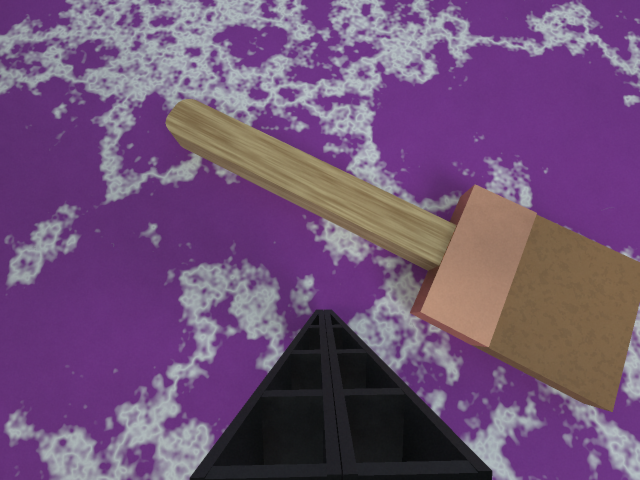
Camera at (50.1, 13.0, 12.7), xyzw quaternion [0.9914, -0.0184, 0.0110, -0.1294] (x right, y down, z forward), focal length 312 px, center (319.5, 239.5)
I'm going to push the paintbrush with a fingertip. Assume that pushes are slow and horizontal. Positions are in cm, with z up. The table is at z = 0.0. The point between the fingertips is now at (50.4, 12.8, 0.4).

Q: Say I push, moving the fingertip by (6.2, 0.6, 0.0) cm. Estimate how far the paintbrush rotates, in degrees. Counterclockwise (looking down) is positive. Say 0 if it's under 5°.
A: 13

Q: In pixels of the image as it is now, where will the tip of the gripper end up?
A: (481, 306)

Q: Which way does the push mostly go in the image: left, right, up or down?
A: right

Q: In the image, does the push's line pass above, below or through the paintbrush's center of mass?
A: Below it
